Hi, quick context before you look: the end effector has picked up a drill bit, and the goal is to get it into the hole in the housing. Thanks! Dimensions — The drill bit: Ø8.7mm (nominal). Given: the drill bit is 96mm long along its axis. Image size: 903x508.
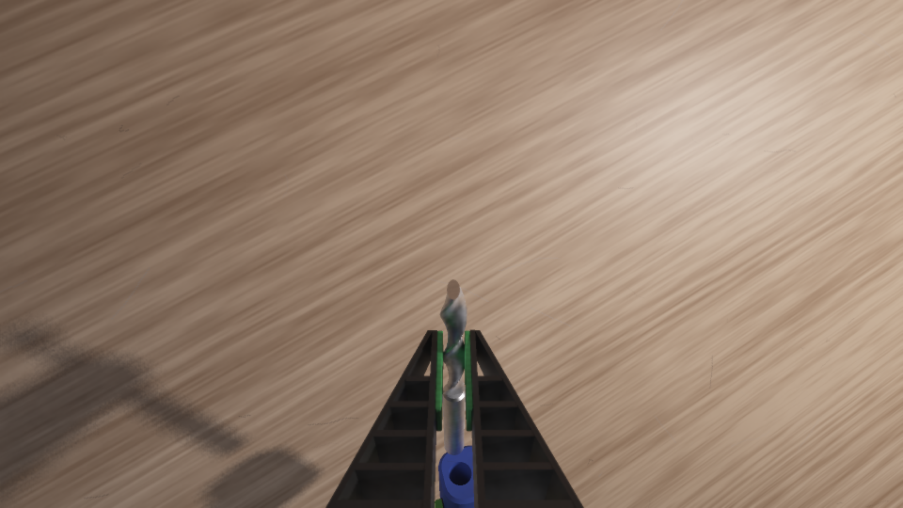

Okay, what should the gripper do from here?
Shift the drill bit 3 mm to the right and 7 mm nearer to the camera. Then guide it straight in.
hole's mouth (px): (460, 473)
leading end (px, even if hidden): (454, 446)
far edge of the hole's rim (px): (460, 461)
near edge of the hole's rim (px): (460, 485)
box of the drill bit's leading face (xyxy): [446, 438, 461, 454]
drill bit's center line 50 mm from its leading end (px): (453, 380)
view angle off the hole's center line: 25 degrees
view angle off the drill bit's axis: 26 degrees
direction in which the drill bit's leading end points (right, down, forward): [0.01, 0.77, 0.63]
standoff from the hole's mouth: 10 mm
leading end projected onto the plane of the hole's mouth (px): (454, 457)
